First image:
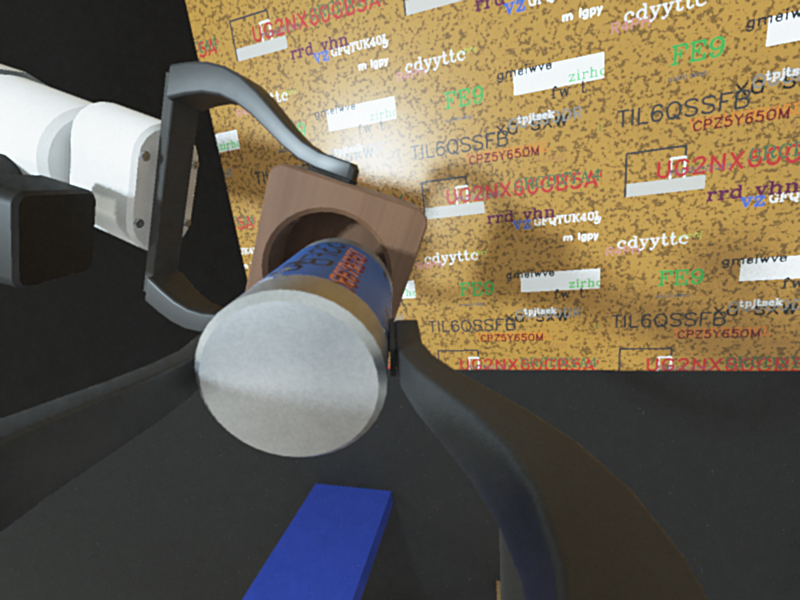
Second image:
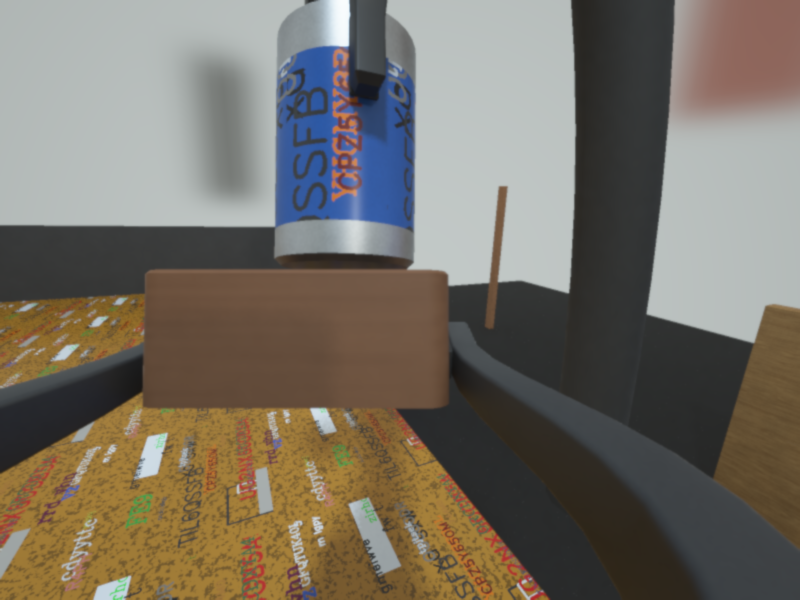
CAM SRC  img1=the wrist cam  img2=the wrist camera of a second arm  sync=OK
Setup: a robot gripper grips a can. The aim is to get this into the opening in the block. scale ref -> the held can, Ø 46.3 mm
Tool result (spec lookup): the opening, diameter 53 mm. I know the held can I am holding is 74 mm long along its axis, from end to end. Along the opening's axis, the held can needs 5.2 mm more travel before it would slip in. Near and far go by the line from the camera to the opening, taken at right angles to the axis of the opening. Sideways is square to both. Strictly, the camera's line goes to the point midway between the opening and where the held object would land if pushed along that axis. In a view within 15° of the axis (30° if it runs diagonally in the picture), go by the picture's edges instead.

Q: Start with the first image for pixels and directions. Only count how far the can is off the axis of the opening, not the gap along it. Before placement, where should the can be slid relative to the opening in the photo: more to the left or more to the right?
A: It should be slid more to the left.
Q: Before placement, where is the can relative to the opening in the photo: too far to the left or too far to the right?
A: It's too far to the right.
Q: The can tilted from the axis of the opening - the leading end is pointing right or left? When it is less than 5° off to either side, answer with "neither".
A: neither
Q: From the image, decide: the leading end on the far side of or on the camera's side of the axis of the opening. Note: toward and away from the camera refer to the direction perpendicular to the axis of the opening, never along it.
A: far side
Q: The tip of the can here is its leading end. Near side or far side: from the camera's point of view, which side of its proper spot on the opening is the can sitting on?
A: Far side
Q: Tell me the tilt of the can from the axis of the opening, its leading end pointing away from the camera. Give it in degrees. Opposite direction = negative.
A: -1
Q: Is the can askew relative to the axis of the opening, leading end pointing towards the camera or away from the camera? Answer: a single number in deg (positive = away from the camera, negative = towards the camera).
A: -1
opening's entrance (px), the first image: x=327, y=273
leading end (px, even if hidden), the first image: x=339, y=290
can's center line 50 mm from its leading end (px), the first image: x=313, y=340
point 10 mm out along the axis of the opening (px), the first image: x=323, y=279
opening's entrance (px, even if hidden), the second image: x=329, y=281
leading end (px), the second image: x=346, y=267
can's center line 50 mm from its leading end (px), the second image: x=347, y=121
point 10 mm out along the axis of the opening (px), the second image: x=329, y=250
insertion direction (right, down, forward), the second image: [0.00, 1.00, -0.03]
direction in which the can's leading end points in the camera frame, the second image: [-0.01, 1.00, 0.00]
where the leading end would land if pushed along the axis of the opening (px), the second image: x=346, y=282
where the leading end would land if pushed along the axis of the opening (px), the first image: x=341, y=287
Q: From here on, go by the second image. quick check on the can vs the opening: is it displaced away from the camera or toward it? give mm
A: away from the camera, 7 mm
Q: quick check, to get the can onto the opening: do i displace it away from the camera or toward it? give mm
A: toward the camera, 7 mm
